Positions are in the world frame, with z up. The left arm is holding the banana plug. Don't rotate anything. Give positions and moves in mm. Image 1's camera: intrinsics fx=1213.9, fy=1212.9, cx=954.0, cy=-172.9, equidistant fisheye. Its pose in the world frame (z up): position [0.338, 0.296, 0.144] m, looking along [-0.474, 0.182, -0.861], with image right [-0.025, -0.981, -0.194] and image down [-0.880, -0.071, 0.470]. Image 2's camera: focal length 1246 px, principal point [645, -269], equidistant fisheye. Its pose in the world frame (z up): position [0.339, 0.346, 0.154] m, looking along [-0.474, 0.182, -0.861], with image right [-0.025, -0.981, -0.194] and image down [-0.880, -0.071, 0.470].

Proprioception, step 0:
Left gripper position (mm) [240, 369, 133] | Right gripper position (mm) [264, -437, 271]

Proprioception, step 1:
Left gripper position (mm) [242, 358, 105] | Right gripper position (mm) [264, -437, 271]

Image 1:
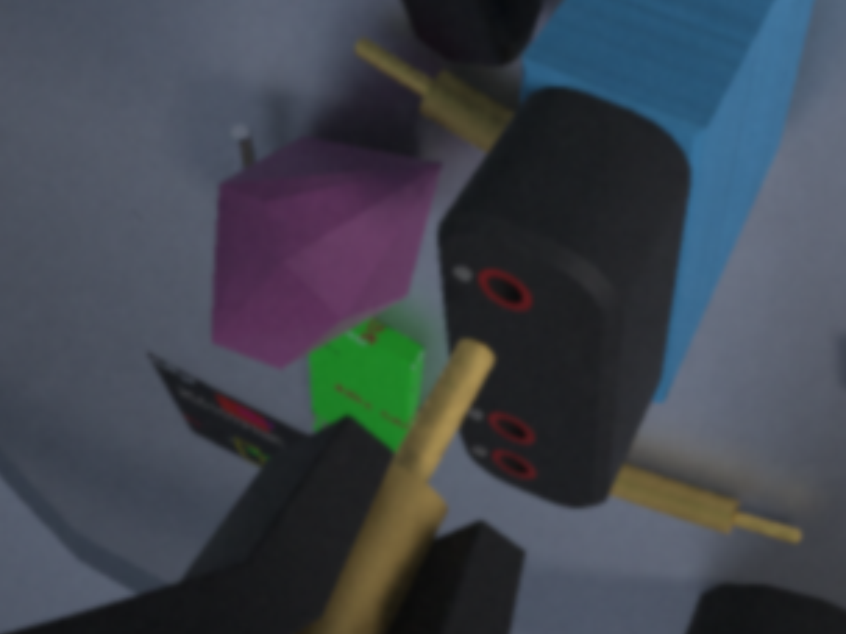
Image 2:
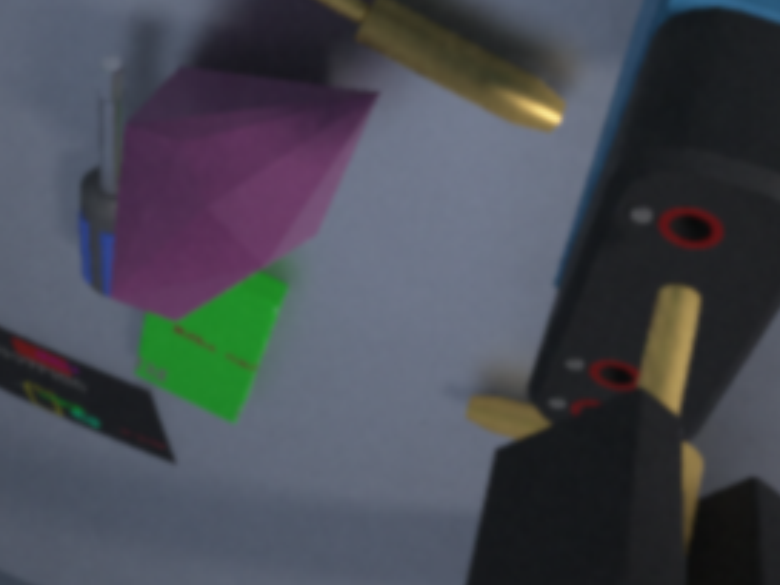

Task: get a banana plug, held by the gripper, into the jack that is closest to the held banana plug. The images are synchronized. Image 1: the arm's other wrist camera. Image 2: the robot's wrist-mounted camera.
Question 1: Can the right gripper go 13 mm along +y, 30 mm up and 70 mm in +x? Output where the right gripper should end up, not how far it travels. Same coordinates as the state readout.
[334, -424, 301]
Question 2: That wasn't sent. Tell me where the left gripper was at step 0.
[240, 369, 133]
